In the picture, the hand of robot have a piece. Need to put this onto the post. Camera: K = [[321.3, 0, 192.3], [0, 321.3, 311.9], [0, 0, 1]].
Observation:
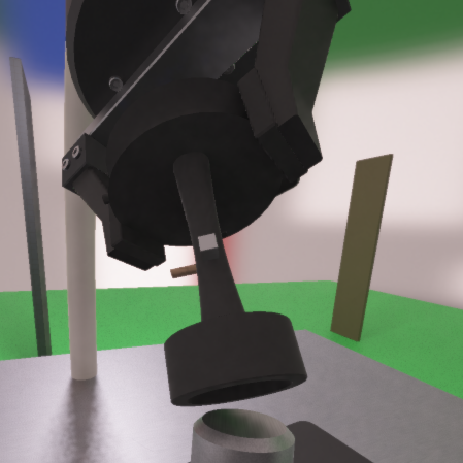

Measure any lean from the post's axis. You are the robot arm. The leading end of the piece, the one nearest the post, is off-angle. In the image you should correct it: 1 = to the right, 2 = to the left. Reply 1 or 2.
2

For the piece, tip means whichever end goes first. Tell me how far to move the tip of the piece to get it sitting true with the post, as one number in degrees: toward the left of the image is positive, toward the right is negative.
17°

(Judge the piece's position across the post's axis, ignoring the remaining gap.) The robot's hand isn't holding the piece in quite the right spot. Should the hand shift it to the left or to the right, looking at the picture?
It should shift it to the right.

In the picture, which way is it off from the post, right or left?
left

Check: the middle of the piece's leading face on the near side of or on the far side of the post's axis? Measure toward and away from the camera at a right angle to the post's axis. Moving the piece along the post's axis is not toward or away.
near side

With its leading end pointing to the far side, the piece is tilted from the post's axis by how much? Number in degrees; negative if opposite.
-21

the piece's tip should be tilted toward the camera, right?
no

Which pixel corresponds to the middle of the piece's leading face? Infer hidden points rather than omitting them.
(238, 393)

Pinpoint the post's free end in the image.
(243, 421)

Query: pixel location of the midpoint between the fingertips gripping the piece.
(201, 213)

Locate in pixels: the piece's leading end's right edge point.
(306, 380)

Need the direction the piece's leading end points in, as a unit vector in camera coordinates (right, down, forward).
[0.16, 0.91, -0.39]

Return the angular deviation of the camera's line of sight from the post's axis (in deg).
72°

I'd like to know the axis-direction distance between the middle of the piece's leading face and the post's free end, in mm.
7.1 mm

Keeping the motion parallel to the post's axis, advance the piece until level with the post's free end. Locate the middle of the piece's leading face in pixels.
(236, 423)
